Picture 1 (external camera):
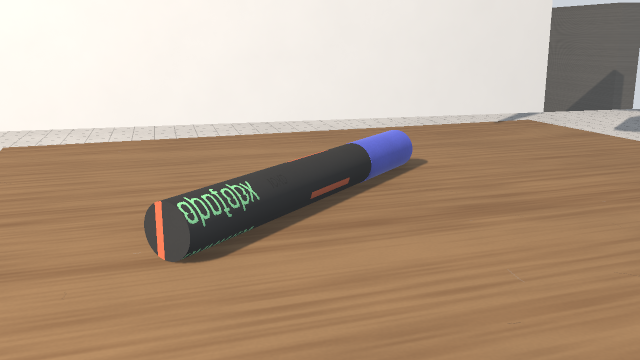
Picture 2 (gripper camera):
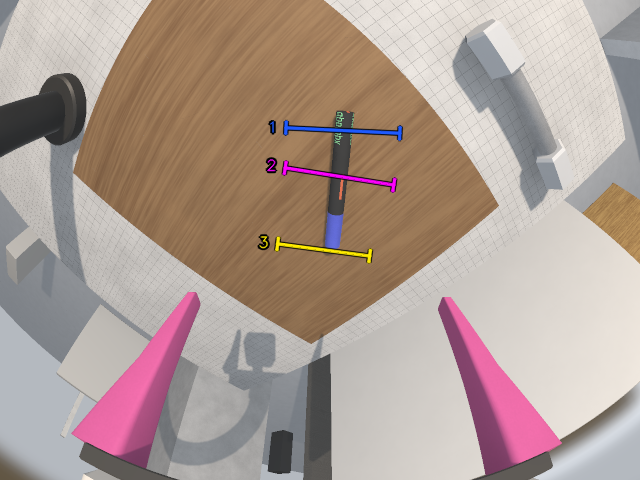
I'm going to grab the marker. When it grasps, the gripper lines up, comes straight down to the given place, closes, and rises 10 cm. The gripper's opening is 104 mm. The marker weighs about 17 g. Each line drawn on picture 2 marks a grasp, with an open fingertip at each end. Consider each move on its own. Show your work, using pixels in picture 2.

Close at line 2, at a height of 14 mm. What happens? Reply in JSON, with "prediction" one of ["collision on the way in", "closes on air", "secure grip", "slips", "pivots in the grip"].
Open fingertips: (285, 167) and (393, 185)
Way in: clear.
The fingers overlap it by 2 mm from their tips.
They meet a corner or a slope.
That's too steep for friction to hold.
Answer: {"prediction": "slips"}

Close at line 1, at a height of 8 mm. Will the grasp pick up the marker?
Open fingertips: (286, 127) and (399, 133)
Way in: clear.
The fingers overlap it by 9 mm from their tips.
Width at the pads: 15 mm
Once gripped, the pads press on it head-on.
Weight: about 17 g
Center of mass: (338, 184), 54 mm horizontally from the middle of where it's gripped
The pads can hold that.
Answer: Yes
